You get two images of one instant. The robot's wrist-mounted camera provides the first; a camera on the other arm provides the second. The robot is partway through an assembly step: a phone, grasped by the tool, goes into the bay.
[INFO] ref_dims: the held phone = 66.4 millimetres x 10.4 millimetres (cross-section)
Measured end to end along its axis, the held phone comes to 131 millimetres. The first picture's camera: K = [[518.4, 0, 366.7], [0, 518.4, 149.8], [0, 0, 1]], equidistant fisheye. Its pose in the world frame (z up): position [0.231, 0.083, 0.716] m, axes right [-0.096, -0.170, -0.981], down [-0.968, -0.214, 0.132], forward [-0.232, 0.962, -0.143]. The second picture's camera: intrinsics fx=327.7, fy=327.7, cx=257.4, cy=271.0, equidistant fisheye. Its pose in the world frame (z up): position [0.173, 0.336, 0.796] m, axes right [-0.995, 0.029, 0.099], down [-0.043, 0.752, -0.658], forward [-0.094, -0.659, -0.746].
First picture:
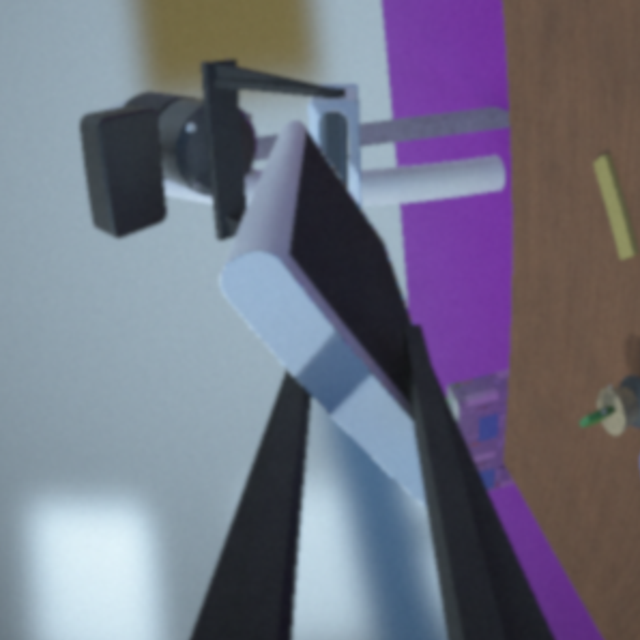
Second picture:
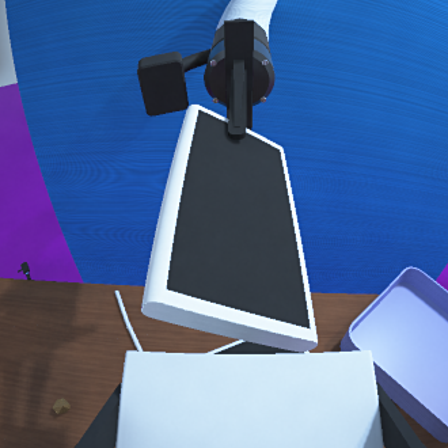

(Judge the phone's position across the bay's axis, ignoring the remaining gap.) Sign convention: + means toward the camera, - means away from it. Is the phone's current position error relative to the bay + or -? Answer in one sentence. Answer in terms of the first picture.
The error is +.

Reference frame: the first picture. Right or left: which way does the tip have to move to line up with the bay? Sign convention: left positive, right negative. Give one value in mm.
0

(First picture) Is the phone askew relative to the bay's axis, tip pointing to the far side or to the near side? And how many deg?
2° to the far side

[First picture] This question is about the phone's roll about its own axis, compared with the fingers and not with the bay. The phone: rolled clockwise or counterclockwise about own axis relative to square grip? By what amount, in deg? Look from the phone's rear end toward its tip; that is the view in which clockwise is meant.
32° counterclockwise

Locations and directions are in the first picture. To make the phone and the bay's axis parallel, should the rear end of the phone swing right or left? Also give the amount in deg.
3° left

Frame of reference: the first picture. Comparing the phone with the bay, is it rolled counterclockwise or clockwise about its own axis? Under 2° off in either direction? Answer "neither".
Counterclockwise

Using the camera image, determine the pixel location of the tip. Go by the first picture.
[334, 191]

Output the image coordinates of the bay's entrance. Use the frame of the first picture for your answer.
[335, 191]

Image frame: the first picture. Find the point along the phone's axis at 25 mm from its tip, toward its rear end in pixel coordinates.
[337, 211]

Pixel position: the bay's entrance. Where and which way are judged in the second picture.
[248, 364]

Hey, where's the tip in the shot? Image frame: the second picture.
[238, 332]

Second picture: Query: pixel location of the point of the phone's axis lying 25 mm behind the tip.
[237, 272]

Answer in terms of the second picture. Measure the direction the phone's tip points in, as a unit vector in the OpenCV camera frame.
[0.05, 0.80, -0.60]

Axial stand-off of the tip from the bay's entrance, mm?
11 mm

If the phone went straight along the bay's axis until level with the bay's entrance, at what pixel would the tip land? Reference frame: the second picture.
[238, 364]

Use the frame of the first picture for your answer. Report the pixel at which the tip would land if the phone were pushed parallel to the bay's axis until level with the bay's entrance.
[335, 183]

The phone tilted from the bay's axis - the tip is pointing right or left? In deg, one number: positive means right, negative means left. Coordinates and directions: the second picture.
2
